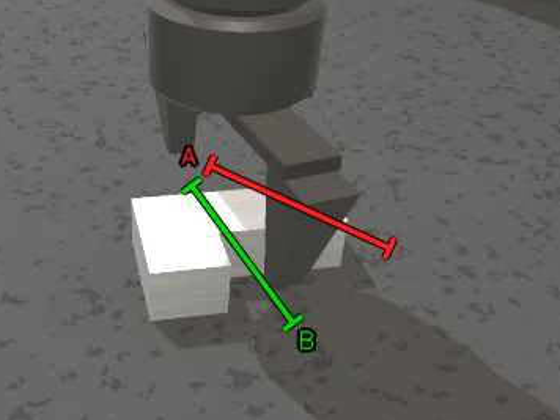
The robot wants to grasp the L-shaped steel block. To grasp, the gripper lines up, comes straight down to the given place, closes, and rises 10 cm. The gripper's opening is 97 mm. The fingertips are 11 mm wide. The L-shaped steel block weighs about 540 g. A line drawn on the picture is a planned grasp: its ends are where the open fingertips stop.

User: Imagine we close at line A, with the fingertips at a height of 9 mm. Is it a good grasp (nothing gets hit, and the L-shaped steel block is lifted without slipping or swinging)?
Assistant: No
